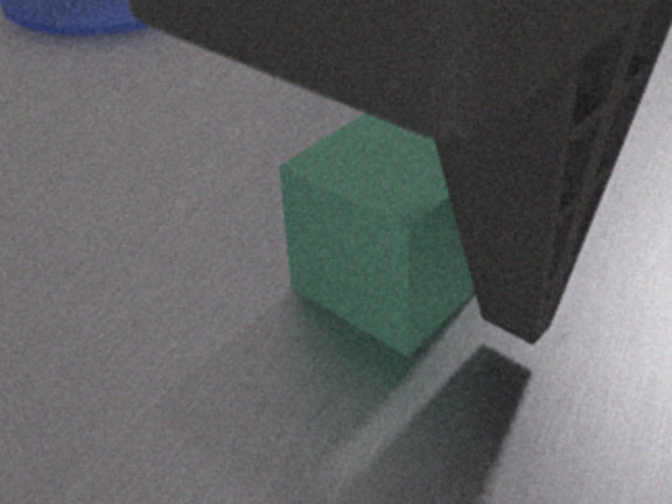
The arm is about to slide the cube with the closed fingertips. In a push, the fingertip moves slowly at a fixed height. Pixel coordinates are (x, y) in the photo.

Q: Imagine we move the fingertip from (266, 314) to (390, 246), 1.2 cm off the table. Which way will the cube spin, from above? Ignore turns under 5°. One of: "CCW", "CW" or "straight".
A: straight

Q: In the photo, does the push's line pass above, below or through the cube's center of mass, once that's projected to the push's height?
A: Through it
